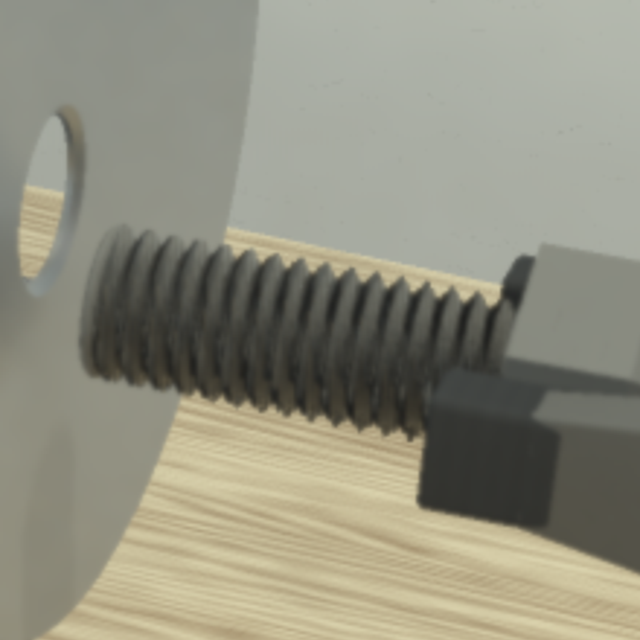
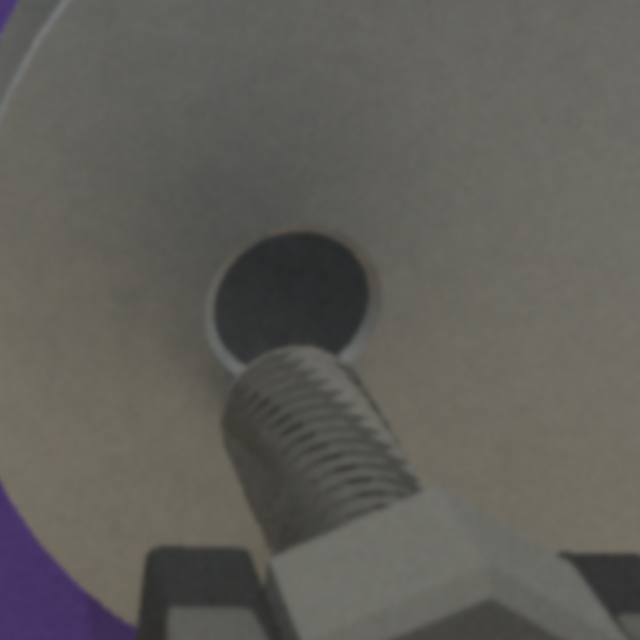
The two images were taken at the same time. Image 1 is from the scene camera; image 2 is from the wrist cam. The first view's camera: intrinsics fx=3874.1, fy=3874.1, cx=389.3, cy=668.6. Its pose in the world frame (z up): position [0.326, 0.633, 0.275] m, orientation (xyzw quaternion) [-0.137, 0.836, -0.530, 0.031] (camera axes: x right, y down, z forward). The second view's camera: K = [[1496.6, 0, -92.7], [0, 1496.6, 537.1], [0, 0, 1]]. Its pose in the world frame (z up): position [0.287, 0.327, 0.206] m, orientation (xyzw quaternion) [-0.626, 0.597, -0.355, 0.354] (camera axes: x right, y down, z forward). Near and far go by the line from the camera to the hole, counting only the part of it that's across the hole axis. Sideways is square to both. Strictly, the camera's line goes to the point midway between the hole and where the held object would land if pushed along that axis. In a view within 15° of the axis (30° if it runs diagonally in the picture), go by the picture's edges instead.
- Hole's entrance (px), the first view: (52, 200)
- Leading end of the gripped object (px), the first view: (101, 300)
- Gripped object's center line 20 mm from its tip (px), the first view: (296, 338)
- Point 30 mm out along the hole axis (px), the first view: (345, 253)
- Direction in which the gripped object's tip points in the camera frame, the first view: [-0.97, -0.20, 0.15]
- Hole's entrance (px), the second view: (292, 308)
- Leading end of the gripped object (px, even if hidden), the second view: (290, 410)
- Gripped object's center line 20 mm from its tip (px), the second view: (336, 500)
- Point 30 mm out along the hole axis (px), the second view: (354, 428)
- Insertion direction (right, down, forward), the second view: [0.04, -0.50, 0.87]
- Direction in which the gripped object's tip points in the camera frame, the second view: [0.00, -0.51, 0.86]
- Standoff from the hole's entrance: 0.0056 m
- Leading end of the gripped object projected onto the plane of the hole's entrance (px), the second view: (281, 388)
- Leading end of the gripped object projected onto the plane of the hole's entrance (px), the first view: (48, 290)

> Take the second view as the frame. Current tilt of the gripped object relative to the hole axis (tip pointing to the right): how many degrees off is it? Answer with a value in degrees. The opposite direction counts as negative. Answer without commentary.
-1

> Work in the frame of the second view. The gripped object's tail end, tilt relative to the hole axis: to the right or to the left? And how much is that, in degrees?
1° right

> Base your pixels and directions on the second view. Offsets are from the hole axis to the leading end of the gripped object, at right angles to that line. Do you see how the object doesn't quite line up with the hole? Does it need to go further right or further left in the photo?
It needs to go further right.

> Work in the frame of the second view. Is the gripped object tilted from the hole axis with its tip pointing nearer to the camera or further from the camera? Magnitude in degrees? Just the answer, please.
2° nearer

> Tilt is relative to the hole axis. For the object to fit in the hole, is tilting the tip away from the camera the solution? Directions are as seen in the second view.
Yes

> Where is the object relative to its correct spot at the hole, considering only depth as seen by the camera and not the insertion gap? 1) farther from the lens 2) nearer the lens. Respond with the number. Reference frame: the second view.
1

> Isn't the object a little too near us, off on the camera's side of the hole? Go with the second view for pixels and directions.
No
